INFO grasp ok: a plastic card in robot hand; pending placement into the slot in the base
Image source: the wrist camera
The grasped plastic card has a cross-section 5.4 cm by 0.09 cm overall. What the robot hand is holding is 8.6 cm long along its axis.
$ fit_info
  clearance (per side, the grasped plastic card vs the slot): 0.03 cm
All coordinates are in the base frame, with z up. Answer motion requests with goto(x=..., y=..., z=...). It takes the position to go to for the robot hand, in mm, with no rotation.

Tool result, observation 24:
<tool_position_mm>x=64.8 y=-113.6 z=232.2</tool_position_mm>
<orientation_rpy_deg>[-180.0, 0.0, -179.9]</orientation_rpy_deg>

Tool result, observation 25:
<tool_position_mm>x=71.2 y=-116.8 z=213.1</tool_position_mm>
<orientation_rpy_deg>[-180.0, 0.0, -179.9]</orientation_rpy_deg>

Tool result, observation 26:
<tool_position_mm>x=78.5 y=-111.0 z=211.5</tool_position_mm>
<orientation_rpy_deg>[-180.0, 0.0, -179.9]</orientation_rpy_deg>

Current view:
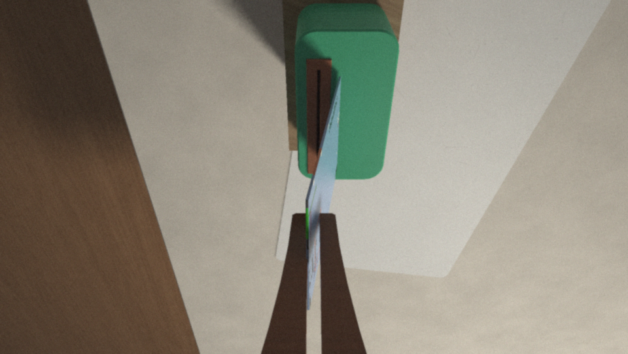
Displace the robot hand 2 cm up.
goto(x=78.5, y=-111.0, z=231.5)

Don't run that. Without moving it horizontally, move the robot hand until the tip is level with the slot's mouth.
goto(x=78.5, y=-111.0, z=211.0)

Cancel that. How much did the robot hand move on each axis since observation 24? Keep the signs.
x=13.7 y=2.6 z=-20.7

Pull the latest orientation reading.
[-180.0, 0.0, -179.9]
